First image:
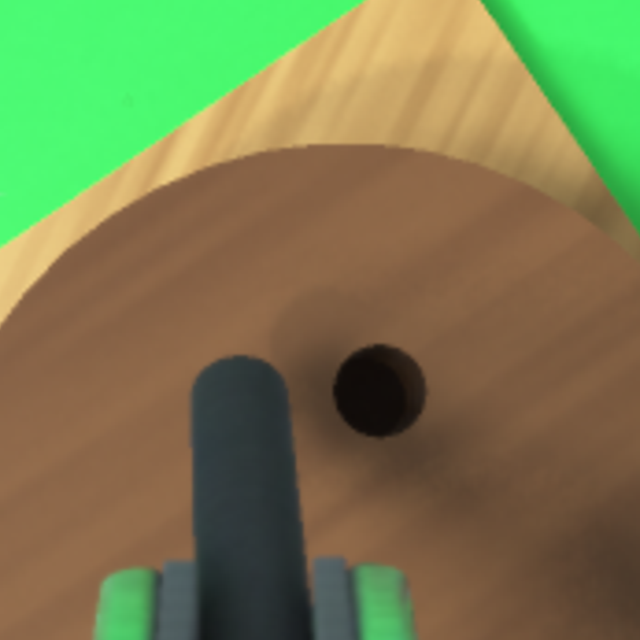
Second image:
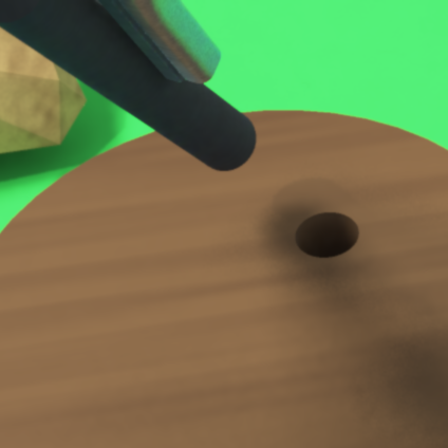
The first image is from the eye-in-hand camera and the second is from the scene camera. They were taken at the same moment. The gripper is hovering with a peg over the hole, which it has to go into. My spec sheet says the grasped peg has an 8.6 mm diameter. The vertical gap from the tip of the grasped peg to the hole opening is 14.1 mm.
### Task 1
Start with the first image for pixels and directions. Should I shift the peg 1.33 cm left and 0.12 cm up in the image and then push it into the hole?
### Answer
No. That move goes the wrong way. Tilt the peg's back end 2° left and 34° up in the image, pivoting on its tip. Move the peg 1.33 cm right and 0.12 cm up in the image. Then slide it straight in.
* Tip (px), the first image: (239, 397)
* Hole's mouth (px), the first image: (380, 391)
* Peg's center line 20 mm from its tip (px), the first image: (248, 532)
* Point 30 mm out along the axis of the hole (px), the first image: (407, 376)
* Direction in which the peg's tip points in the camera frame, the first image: [-0.08, -0.55, 0.83]
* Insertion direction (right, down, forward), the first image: [-0.04, 0.00, 1.00]
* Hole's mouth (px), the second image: (327, 234)
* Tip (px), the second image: (226, 140)
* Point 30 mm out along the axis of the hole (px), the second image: (303, 70)
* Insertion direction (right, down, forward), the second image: [0.04, 0.69, 0.73]
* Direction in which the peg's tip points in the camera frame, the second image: [0.23, 0.19, 0.95]
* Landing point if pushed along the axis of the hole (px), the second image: (240, 214)
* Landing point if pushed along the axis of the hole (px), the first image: (240, 403)
